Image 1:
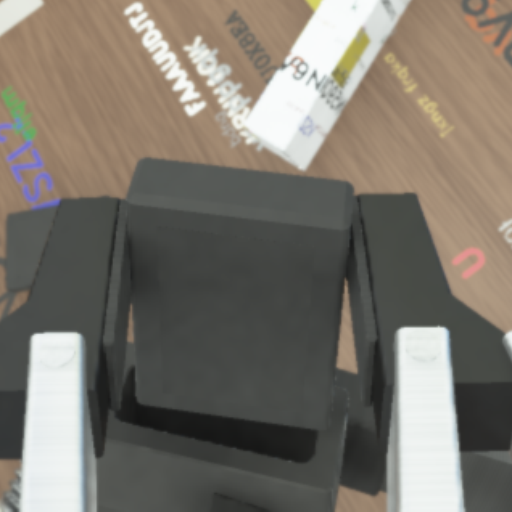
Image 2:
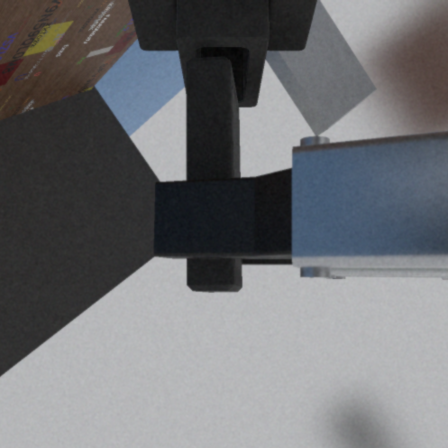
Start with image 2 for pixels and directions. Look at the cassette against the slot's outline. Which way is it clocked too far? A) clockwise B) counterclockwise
B
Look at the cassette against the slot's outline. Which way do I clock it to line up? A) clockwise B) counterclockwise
A
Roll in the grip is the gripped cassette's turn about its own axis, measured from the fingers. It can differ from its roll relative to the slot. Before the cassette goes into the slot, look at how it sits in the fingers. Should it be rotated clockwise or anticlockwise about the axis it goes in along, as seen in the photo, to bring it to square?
It should be rotated anticlockwise.
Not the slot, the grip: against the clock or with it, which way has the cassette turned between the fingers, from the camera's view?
with
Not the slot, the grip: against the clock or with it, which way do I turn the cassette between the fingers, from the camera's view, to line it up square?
against
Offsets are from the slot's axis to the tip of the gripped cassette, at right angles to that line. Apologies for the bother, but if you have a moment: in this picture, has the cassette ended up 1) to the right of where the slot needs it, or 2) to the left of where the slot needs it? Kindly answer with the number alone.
2
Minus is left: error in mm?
-1.7 mm
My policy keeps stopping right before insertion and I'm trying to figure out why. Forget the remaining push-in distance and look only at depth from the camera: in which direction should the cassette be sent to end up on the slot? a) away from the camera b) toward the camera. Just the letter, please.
a
